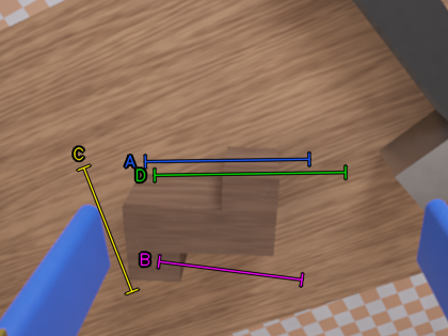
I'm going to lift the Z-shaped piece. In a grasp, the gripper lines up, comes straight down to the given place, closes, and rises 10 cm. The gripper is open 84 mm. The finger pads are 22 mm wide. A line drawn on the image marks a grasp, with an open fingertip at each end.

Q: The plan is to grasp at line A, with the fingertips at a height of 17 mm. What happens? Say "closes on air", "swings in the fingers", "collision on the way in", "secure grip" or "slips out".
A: secure grip
